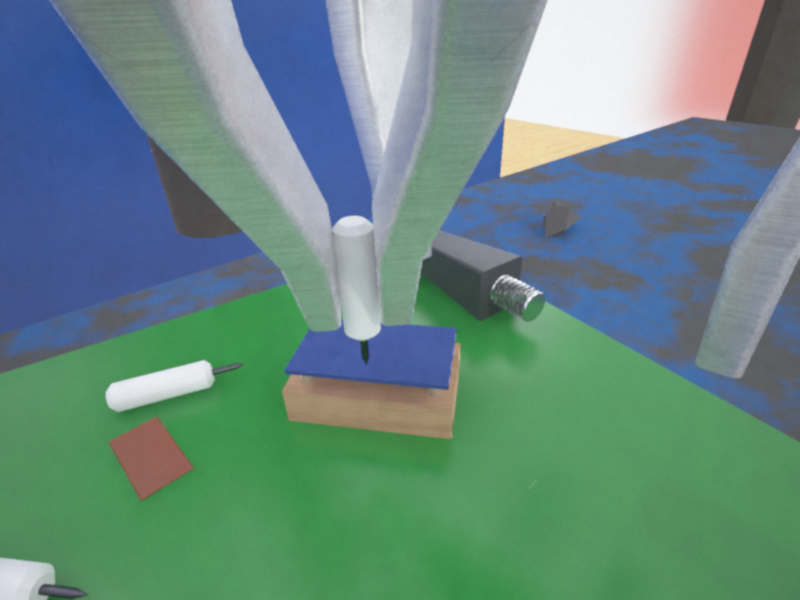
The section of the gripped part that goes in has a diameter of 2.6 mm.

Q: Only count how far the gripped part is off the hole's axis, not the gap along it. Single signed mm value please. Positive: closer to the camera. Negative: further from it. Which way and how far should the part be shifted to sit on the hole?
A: -13
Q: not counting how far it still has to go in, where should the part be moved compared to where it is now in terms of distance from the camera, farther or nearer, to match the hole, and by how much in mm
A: farther, 13 mm
